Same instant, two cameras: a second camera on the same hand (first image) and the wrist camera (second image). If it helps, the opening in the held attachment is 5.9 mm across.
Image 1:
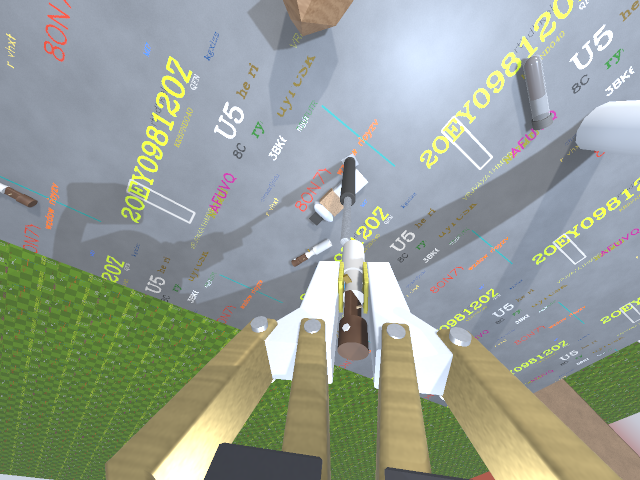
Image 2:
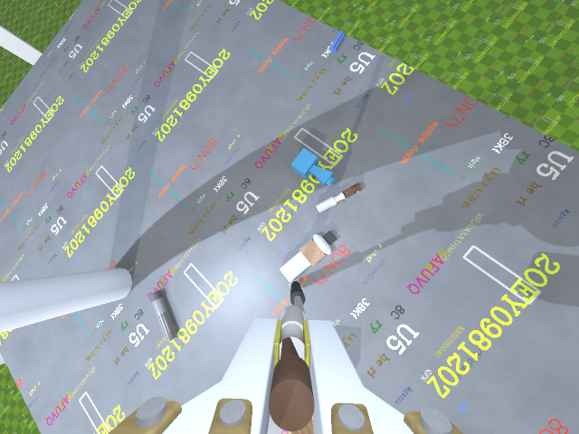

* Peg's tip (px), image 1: (345, 242)
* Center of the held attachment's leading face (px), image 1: (353, 248)
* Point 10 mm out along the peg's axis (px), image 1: (344, 253)
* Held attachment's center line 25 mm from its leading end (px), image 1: (353, 280)
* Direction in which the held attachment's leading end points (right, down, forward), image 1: [0.13, -0.53, 0.84]
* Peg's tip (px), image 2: (300, 316)
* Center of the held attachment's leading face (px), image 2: (292, 316)
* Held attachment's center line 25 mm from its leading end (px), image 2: (292, 338)
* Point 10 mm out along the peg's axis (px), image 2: (301, 322)
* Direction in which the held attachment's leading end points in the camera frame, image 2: [0.02, 0.17, 0.99]
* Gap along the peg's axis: 4.6 mm
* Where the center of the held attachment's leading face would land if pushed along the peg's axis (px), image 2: (292, 314)
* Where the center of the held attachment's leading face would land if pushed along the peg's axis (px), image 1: (353, 243)
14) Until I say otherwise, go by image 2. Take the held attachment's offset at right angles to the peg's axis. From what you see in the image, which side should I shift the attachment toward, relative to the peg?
The right
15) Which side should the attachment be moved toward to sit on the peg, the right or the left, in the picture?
right
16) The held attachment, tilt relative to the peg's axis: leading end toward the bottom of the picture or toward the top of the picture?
Up
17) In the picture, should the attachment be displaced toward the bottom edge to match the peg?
Yes
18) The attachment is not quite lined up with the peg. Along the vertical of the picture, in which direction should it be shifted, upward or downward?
Downward
